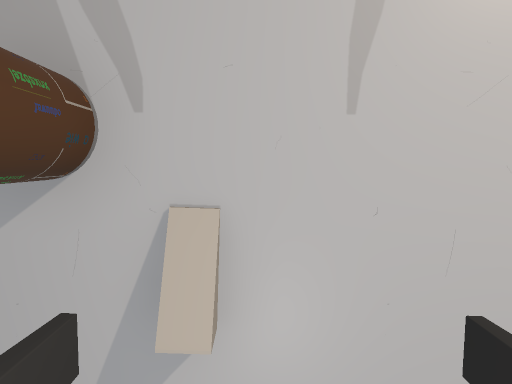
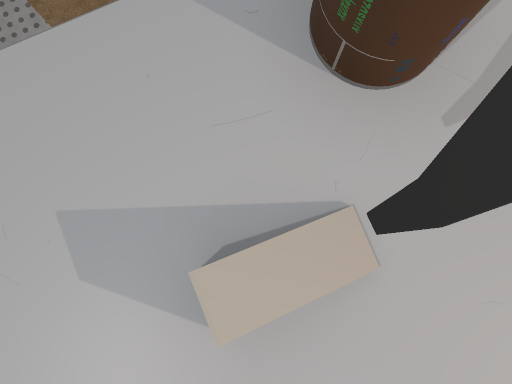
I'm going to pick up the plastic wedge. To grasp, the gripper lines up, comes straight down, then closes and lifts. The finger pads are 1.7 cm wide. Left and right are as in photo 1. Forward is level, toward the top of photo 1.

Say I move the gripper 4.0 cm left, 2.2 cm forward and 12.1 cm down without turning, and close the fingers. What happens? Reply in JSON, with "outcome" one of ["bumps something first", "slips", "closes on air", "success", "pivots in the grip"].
{"outcome": "closes on air"}

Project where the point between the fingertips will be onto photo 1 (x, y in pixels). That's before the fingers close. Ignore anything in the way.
(193, 205)

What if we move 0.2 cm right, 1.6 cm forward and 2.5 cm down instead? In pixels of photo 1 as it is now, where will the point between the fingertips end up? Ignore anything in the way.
(272, 259)

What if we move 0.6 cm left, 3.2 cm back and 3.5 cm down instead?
(251, 379)

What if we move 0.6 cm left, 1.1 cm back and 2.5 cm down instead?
(248, 339)

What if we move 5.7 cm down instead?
(265, 276)

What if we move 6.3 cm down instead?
(264, 272)

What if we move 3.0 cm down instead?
(267, 301)
